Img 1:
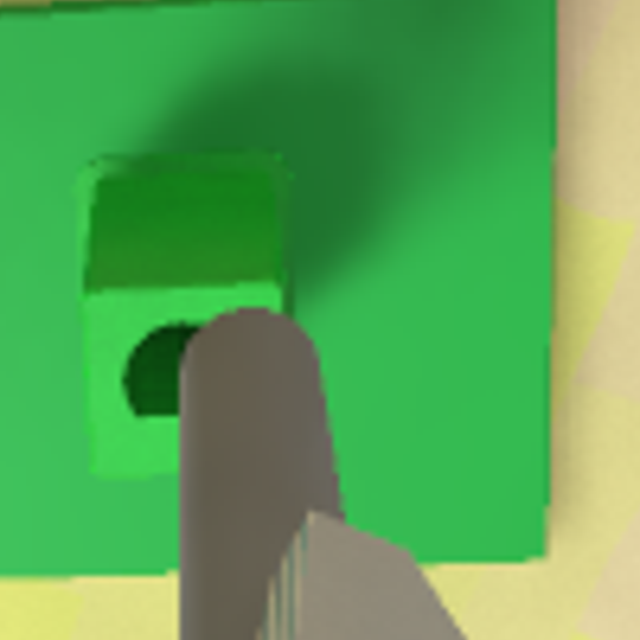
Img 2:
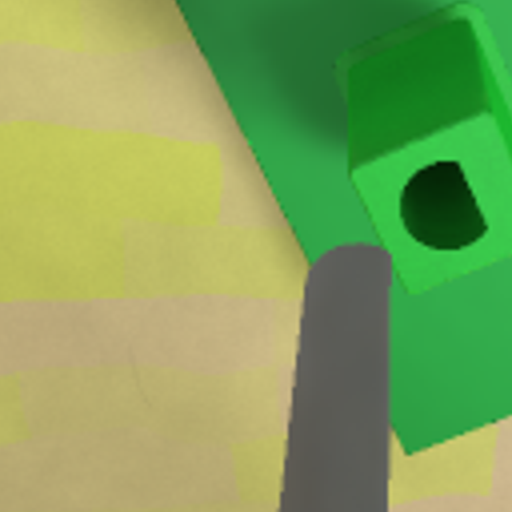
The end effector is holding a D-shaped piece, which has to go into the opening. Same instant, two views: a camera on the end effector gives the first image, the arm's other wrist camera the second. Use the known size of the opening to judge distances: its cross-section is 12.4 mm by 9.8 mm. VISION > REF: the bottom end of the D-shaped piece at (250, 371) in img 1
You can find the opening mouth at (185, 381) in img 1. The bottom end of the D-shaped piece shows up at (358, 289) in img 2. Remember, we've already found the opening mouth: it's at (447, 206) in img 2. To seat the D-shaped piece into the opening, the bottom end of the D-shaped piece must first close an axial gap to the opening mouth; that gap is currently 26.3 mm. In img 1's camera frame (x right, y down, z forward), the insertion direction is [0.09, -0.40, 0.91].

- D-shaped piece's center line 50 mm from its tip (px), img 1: (267, 590)
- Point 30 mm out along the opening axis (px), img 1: (186, 498)
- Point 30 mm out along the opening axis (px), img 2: (463, 313)
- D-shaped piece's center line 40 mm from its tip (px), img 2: (348, 489)
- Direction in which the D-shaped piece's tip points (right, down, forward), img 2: [0.04, -0.45, 0.89]
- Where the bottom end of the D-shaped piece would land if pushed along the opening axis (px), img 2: (356, 197)
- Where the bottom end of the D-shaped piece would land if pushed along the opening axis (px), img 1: (243, 279)

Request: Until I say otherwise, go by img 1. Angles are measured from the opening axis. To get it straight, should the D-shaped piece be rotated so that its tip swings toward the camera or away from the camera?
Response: Toward the camera

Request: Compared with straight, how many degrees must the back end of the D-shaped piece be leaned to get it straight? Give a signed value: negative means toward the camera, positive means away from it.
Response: +2°

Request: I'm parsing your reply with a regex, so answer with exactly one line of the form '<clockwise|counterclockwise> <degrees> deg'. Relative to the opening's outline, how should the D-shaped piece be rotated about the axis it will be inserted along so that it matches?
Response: counterclockwise 27 deg

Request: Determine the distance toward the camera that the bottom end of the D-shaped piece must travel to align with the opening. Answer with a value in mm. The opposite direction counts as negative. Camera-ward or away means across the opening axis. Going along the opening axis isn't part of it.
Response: -10.1

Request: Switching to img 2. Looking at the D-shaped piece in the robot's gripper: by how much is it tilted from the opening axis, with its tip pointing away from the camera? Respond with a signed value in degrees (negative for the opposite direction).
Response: -1

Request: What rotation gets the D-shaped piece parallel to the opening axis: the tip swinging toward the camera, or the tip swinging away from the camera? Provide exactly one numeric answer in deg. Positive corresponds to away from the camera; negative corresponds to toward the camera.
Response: +1
